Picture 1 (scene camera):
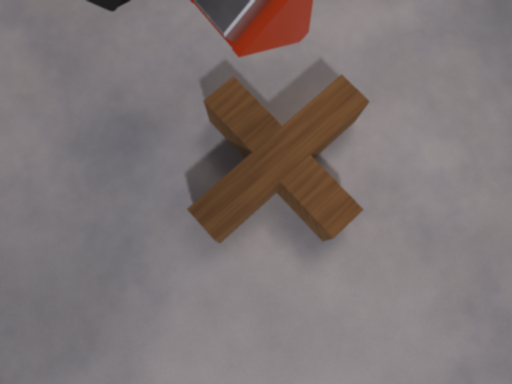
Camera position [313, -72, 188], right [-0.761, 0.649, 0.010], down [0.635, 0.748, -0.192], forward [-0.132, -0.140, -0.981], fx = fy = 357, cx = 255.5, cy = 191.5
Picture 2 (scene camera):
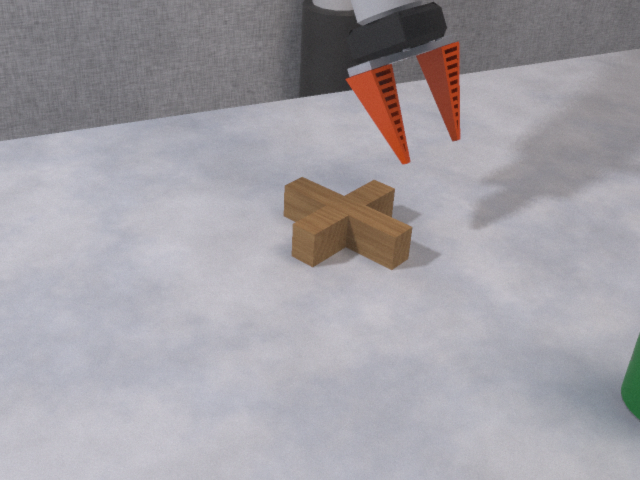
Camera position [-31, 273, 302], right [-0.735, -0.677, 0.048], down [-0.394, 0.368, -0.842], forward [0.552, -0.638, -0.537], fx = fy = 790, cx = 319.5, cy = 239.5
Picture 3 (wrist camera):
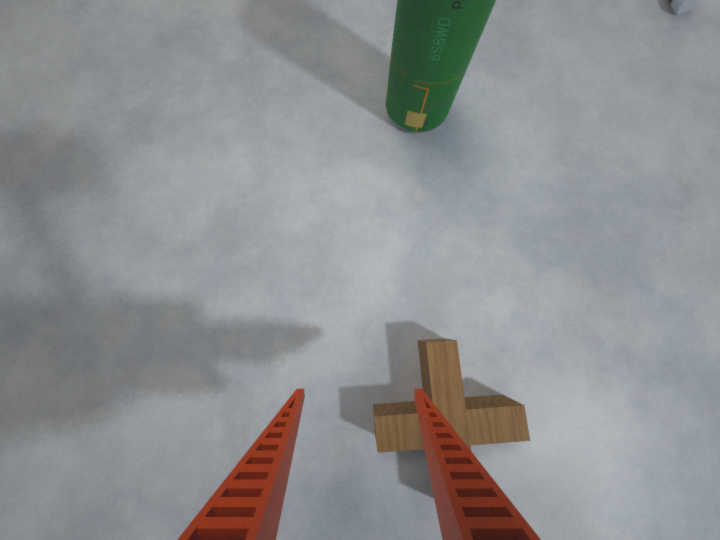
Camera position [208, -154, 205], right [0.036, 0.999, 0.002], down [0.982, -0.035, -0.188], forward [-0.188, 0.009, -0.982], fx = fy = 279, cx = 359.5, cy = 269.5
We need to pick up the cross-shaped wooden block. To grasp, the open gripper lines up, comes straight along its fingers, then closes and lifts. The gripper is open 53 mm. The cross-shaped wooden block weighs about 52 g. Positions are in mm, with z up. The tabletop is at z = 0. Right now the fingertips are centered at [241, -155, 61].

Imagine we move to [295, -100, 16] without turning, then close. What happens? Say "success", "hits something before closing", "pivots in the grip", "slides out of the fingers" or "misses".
success

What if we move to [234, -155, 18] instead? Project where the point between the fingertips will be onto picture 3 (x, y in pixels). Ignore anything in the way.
[358, 364]

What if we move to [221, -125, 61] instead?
[417, 348]

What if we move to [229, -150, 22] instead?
[366, 356]

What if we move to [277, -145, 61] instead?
[383, 477]

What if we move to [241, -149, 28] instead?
[369, 378]

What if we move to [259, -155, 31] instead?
[360, 412]

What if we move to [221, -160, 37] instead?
[348, 346]
